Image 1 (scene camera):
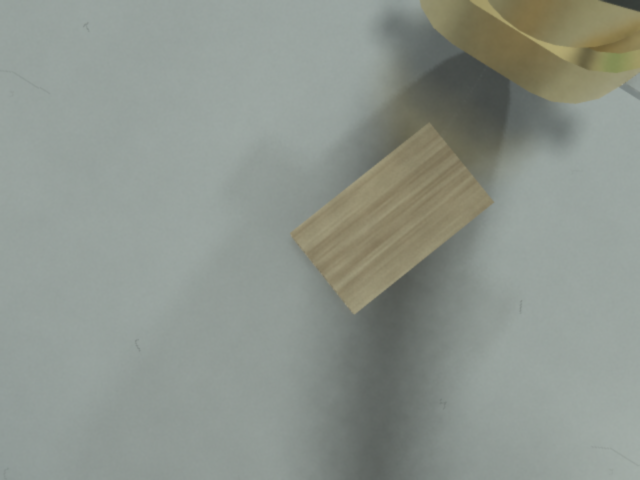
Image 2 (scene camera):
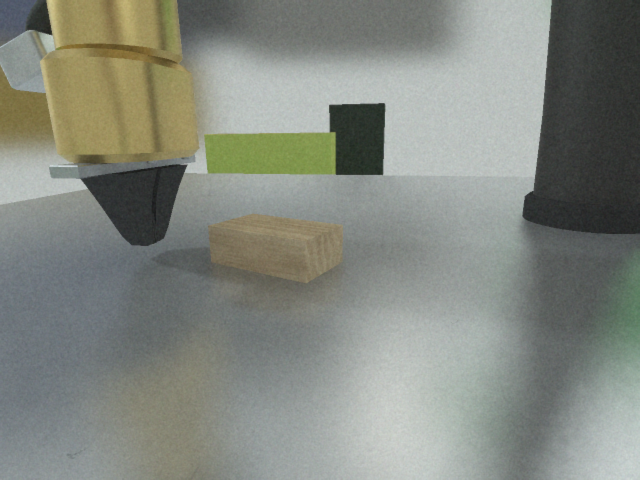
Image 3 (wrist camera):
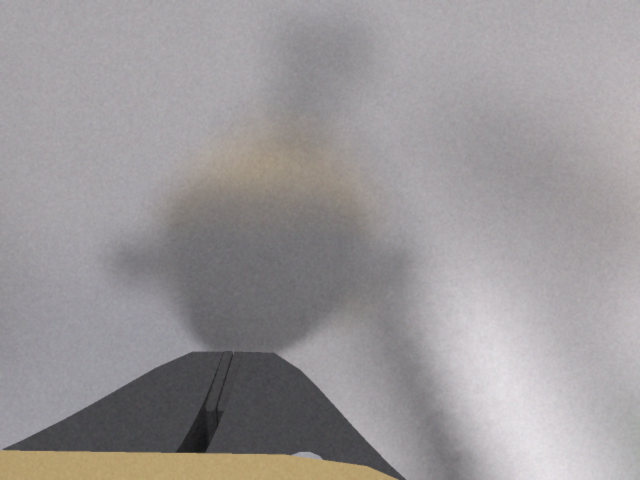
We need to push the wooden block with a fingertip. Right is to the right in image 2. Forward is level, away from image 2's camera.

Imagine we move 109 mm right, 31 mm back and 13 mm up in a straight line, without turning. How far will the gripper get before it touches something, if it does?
About 42 mm
